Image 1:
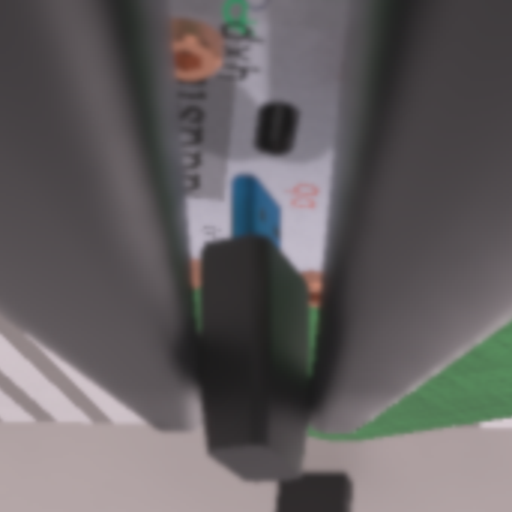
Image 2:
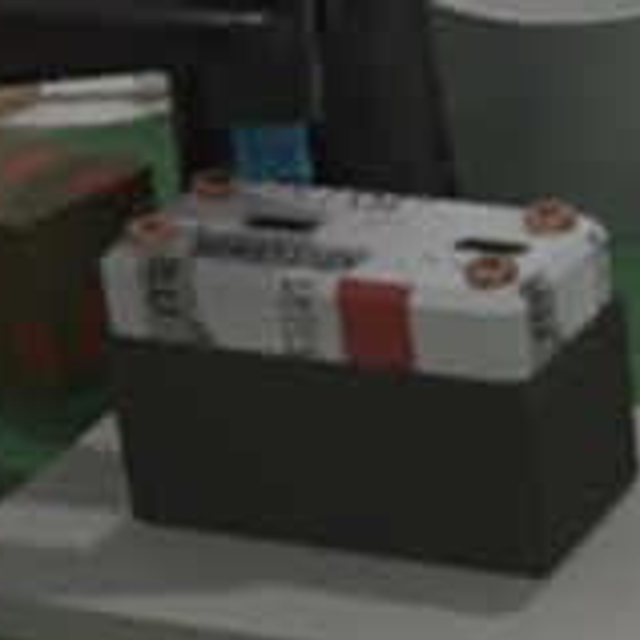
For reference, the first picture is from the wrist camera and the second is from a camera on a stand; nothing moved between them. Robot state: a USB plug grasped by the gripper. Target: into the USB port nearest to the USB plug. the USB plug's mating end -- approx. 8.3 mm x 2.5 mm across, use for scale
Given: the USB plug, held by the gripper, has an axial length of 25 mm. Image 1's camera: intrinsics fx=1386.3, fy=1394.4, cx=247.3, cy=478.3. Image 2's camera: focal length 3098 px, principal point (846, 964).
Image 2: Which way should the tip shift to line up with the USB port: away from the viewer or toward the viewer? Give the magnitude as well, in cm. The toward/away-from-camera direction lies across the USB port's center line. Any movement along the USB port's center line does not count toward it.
0.14 cm away

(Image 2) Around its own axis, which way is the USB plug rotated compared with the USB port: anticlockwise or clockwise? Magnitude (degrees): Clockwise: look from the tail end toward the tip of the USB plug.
25° anticlockwise

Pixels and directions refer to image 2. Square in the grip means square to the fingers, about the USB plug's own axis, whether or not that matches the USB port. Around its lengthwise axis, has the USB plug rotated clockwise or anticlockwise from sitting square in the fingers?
anticlockwise
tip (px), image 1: (257, 192)
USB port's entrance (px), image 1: (276, 129)
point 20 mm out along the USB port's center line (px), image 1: (254, 334)
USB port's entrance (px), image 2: (279, 224)
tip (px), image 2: (274, 179)
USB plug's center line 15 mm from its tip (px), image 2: (260, 49)
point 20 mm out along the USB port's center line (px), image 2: (254, 58)
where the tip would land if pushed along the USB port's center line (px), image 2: (281, 228)
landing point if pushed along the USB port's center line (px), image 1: (263, 132)

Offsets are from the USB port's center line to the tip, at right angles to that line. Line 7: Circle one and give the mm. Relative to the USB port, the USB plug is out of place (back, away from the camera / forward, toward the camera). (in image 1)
Back, away from the camera, 0.9 mm

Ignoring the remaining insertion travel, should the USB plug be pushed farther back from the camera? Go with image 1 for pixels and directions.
No.
